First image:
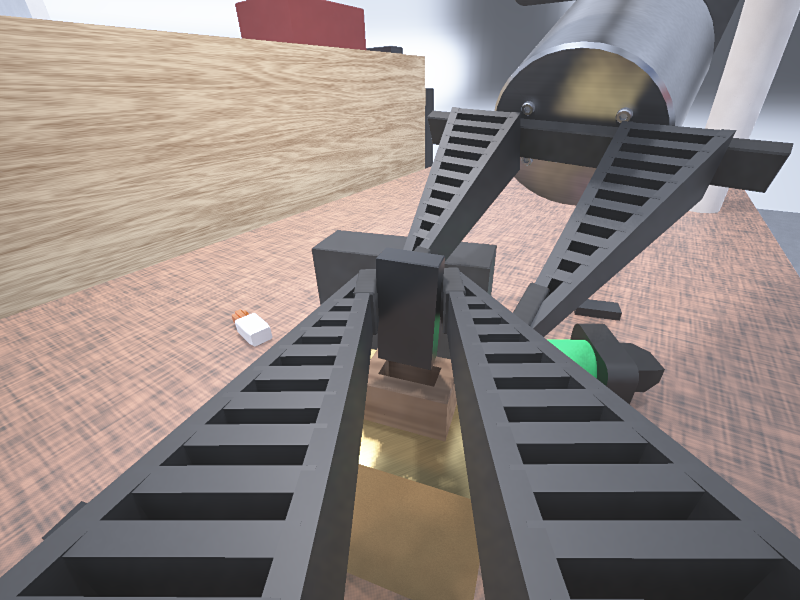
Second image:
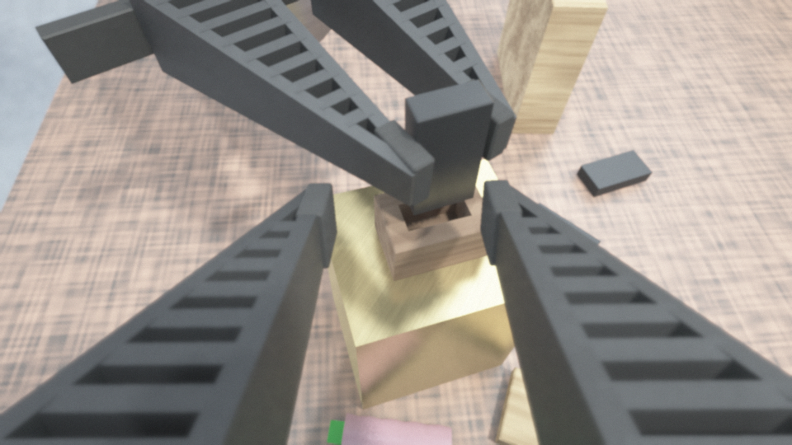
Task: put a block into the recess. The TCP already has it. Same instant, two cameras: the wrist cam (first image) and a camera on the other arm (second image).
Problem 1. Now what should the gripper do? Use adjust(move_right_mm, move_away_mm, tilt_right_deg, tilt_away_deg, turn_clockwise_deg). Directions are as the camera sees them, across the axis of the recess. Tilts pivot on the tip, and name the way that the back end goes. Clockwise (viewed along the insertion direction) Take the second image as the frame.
adjust(-0.3, -0.6, 2, 1, 1)

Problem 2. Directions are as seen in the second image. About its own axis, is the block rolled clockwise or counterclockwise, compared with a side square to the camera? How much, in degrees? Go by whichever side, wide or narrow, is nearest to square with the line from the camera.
Counterclockwise, 27°

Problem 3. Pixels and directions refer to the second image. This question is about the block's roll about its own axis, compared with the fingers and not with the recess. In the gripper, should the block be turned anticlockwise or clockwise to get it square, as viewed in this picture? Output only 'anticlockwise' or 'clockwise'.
anticlockwise

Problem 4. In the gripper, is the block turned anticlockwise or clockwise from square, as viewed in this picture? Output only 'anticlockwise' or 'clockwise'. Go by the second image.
clockwise

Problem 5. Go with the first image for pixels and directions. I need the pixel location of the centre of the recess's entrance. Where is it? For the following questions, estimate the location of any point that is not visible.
(410, 370)

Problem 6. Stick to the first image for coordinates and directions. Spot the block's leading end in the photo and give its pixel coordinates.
(407, 357)

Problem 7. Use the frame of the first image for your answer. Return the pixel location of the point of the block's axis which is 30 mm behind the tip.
(410, 269)

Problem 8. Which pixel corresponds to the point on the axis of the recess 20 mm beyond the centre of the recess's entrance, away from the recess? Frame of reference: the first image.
(409, 317)

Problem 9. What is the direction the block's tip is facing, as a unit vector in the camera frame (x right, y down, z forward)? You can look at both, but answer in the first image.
[-0.01, 0.86, 0.51]

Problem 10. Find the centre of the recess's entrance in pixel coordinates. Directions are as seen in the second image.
(434, 210)

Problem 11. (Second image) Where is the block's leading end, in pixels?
(438, 196)

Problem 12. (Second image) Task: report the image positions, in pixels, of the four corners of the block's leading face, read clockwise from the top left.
(404, 194), (461, 177), (473, 198), (413, 216)

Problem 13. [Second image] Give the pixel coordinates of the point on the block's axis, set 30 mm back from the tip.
(447, 113)

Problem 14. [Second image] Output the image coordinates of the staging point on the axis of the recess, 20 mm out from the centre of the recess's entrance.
(443, 162)

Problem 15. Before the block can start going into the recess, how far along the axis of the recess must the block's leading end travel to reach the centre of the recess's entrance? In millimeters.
6 mm

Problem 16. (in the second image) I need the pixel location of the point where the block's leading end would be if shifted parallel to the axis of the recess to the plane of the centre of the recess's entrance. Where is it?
(436, 208)

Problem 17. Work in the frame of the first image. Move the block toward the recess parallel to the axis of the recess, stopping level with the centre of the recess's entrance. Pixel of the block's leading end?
(407, 371)

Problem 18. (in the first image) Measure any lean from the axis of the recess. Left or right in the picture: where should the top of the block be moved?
Left

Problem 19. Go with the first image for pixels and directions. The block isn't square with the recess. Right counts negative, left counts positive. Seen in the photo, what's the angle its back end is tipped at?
-2°
